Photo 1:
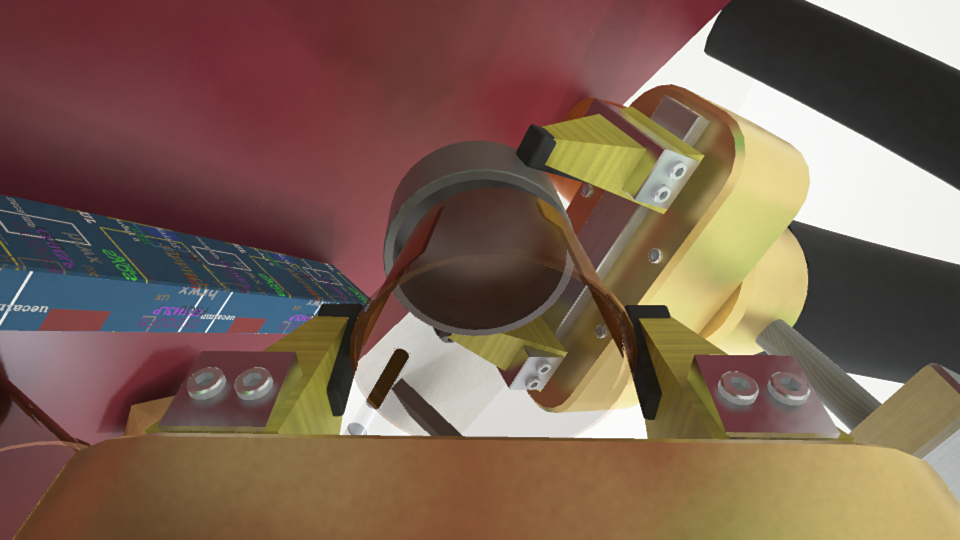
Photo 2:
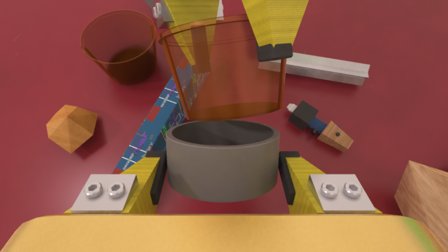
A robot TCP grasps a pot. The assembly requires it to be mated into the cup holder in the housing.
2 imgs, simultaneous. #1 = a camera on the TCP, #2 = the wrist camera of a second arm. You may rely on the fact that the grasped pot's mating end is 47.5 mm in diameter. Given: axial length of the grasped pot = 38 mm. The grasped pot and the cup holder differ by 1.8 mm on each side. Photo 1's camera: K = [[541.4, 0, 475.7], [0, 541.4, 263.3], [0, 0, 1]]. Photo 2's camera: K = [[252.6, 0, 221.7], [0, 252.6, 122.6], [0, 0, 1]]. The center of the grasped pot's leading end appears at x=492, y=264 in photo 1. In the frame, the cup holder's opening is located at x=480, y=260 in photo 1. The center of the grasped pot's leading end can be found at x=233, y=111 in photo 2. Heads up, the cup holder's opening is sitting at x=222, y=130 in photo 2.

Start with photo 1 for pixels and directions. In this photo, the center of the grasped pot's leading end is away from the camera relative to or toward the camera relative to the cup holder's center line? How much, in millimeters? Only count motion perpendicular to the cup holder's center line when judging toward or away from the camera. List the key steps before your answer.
Photo 1: leading end at x=492, y=264, cup holder at x=480, y=260
Photo 2: leading end at x=233, y=111, cup holder at x=222, y=130
Let g be the gap along the axis, d the offset away from photo 1's camera, and s the offset to the right in photo 1
s ≈ 3.3 mm
In photo 1 it looks 1.3 mm out along the axis: 0.52 g + 0.86 d - 0.02 s = 1.3
In photo 2 it looks 9.6 mm out along the axis: 0.97 g - 0.13 d - 0.21 s = 9.6
Solving: g = 10.0 mm, d = -4.5 mm
Final answer: 4.5 mm toward

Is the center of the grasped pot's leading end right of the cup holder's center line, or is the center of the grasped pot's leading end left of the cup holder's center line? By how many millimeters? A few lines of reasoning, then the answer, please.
Leading end at x=492, y=264, cup holder at x=480, y=260
Gap along the axis ≈ 10.0 mm
Pushed straight in, it lands at x=489, y=246
Its miss has a component of 11.2 px right
Scale that way ≈ 3.43 px/mm
Offset = 11.2 / 3.43 = 3.3 mm
Final answer: 3.3 mm right

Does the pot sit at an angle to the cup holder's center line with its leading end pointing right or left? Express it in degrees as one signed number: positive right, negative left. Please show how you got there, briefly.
Leading end at x=492, y=264
30 mm back along its center line: x=492, y=342
If it were straight, that would be at x=503, y=333
The difference has a component of 12.4 px left
At about 4.4 px/mm, that's 12.4 / 4.4 = 2.8 mm
Its rear end leans asin(2.8 / 30) = 5° that way, so its leading end points right
Final answer: 5

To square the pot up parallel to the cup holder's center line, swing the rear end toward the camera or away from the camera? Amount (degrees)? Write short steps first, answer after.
Leading end at x=492, y=264
30 mm back along its center line: x=492, y=342
If it were straight, that would be at x=503, y=333
The difference has a component of 8.8 px away from the camera
At about 3.43 px/mm, that's 8.8 / 3.43 = 2.6 mm
Its rear end leans asin(2.6 / 30) = 5° that way, so its leading end points toward the camera
Final answer: 5° toward
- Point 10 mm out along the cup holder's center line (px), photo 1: x=482, y=279
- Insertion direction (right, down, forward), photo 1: [-0.06, -0.52, 0.85]
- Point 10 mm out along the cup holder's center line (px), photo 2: x=222, y=110
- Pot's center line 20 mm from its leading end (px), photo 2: x=229, y=70
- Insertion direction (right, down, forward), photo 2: [0.00, 0.98, 0.22]
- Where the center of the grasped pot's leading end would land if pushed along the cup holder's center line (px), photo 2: x=233, y=130

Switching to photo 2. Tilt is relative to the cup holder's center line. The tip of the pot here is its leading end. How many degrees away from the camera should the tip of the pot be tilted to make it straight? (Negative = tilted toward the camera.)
2°

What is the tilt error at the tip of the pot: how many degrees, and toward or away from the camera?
2° toward the camera
